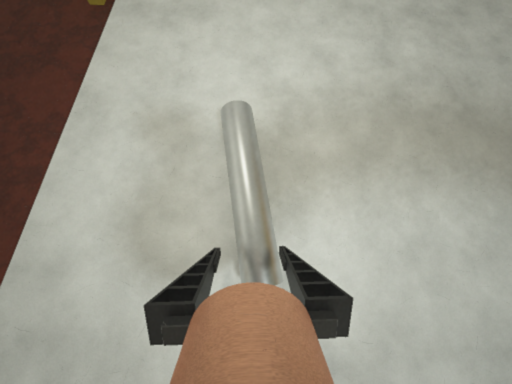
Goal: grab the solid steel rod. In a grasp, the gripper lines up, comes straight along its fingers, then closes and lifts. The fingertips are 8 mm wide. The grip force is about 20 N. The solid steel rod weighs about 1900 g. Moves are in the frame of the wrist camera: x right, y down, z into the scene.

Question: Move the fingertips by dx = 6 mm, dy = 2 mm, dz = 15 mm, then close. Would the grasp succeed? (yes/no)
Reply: no

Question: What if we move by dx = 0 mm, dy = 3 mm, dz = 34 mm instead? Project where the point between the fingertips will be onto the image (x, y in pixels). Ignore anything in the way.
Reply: [250, 242]

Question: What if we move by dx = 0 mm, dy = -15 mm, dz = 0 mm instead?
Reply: [249, 233]

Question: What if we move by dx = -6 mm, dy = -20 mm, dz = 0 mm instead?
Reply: [242, 227]
